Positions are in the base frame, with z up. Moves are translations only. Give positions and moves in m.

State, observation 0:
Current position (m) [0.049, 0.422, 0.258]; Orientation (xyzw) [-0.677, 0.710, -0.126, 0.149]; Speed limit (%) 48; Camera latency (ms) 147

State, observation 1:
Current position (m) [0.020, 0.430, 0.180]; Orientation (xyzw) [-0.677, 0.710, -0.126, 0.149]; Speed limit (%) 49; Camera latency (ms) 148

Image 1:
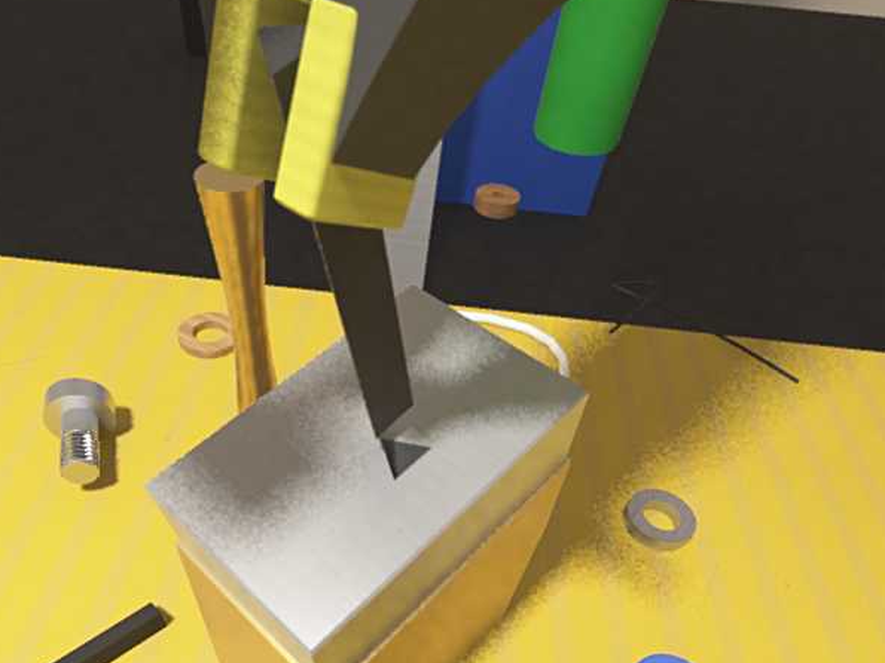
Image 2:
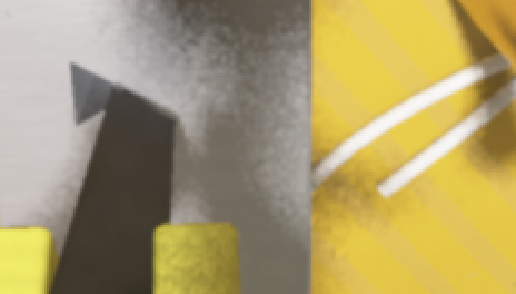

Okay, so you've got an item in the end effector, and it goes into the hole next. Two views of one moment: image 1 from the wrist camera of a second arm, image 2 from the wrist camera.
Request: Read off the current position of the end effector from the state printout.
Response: [0.020, 0.430, 0.180]
